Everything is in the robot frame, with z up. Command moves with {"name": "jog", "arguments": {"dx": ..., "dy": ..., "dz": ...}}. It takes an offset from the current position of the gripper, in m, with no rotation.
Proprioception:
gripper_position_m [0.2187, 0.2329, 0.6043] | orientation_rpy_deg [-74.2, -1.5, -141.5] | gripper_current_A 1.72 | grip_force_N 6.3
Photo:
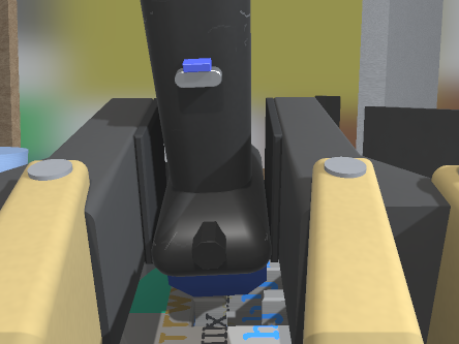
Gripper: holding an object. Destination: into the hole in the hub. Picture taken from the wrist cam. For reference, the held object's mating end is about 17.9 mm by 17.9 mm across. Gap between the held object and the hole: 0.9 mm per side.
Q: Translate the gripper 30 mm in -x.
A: {"name": "jog", "arguments": {"dx": -0.0300, "dy": 0.0000, "dz": 0.0000}}
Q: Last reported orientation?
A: [-74.2, -1.5, -141.5]
